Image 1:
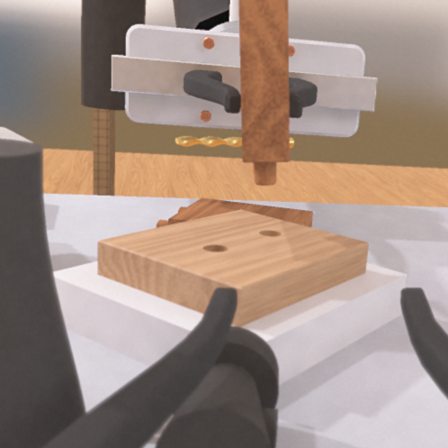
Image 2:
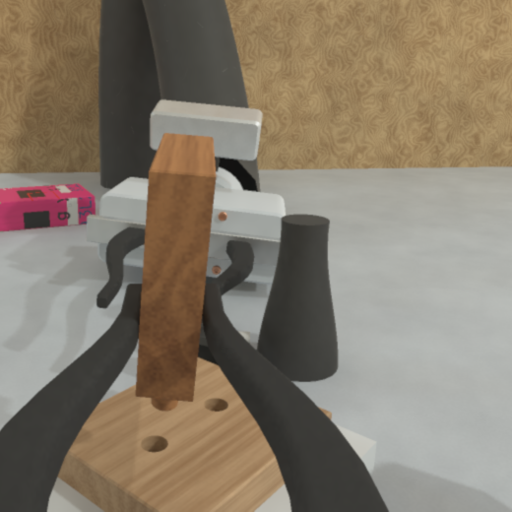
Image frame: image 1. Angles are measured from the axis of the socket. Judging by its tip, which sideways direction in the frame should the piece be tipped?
Left
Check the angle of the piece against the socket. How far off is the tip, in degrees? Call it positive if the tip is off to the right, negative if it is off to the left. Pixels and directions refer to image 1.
+5°
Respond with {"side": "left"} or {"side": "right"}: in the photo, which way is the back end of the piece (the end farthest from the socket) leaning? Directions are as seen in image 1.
{"side": "left"}
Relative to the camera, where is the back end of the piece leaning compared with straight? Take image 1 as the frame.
Away from the camera
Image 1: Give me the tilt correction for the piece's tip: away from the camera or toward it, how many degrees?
Away from the camera, 4°
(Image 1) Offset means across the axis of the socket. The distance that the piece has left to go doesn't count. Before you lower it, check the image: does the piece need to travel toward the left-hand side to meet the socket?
Yes
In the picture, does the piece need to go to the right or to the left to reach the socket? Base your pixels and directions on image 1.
It needs to go to the left.
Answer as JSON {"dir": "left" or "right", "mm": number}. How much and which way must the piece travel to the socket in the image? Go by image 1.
{"dir": "left", "mm": 4.7}
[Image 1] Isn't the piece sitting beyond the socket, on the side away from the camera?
Yes
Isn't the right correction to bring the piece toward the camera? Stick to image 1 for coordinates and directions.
Yes
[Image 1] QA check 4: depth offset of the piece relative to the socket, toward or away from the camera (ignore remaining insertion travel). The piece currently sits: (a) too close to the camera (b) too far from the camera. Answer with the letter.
b
